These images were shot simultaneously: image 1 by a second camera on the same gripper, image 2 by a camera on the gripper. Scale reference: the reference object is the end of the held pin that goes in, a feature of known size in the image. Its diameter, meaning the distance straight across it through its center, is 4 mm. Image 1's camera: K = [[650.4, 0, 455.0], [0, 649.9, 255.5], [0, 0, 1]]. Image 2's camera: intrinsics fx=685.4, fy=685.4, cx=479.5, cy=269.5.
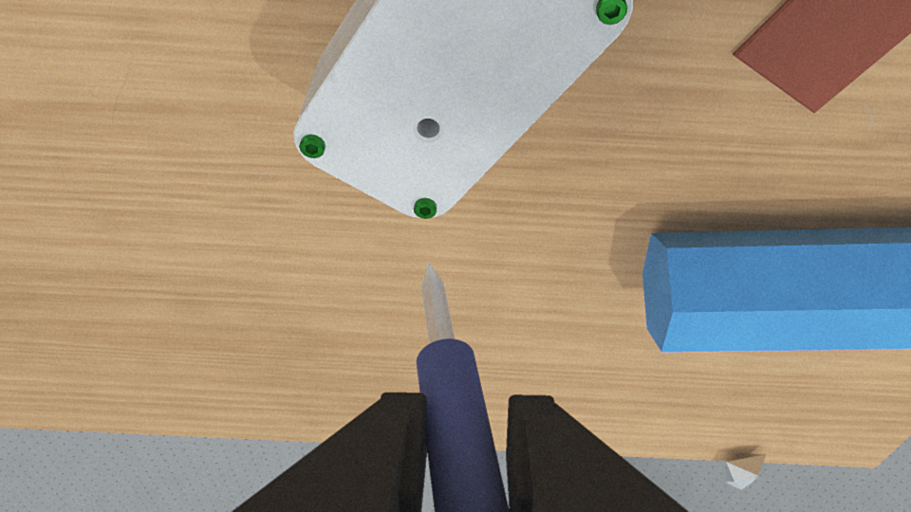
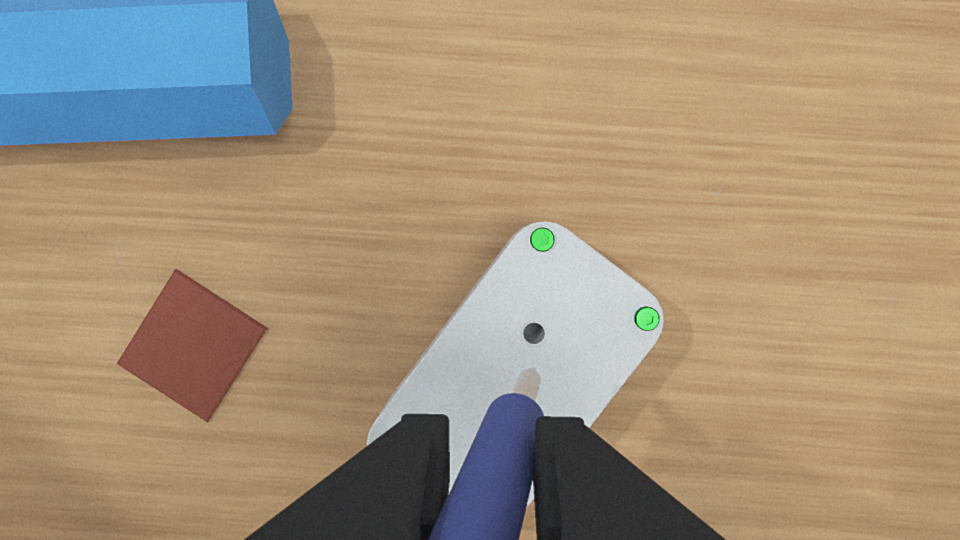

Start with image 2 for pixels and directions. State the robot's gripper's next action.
Swing the held pin's rear end 9 degrees right and 8 degrees up in the image, pivoting on its leading end. Shift the held pin 2 mm right. Then push it straight in.
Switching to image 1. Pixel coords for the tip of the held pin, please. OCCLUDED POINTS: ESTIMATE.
(429, 264)
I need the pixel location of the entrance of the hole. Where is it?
(428, 130)
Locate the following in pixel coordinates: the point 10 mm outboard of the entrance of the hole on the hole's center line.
(425, 157)
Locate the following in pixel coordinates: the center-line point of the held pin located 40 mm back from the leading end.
(462, 456)
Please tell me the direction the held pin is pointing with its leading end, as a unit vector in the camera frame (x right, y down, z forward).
[-0.14, -0.60, 0.79]
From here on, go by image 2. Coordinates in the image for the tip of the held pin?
(533, 368)
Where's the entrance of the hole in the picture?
(534, 333)
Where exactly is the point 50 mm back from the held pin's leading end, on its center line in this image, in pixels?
(480, 524)
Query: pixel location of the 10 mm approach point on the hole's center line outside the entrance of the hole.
(536, 340)
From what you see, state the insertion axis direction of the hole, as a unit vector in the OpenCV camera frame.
[0.03, -0.06, 1.00]
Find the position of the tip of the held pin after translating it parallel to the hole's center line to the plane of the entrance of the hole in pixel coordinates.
(524, 334)
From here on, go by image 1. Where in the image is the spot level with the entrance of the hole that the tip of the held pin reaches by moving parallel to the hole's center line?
(438, 130)
